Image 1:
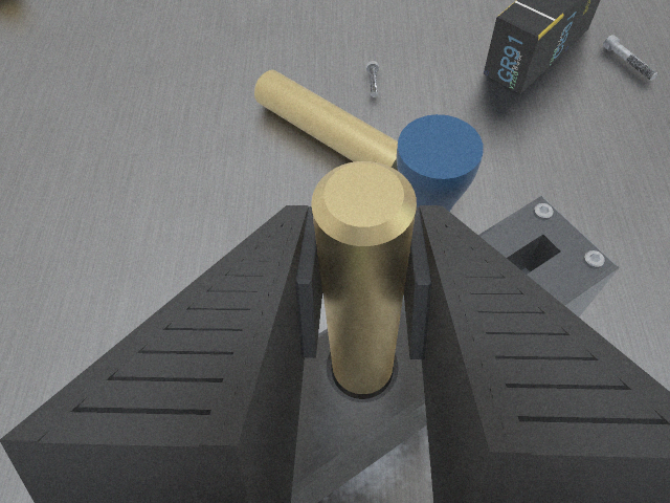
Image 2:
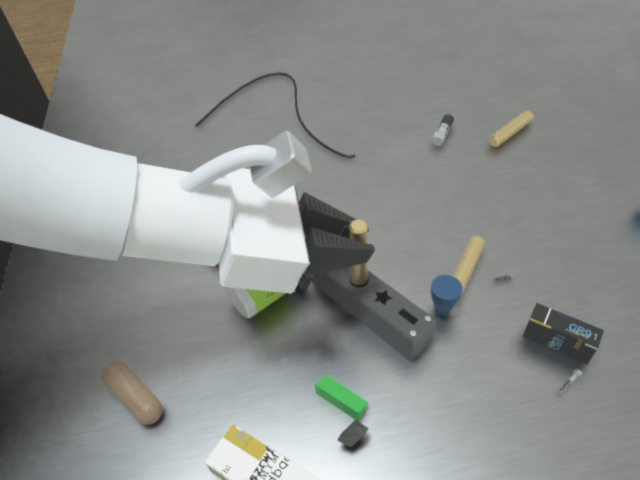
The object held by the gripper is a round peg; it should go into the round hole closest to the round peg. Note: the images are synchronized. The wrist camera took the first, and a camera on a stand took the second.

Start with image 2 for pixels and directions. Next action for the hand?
It's lined up and straight, so push it straight in.
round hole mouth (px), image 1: (362, 366)
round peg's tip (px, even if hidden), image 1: (362, 366)
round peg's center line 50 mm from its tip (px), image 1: (363, 275)
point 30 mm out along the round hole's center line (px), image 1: (362, 319)
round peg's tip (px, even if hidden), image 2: (358, 279)
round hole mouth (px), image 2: (358, 279)
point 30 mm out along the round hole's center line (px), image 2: (358, 259)
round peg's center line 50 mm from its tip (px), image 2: (358, 244)
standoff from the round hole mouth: 0.2 mm
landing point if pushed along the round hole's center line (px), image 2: (358, 279)
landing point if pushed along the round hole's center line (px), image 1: (362, 367)
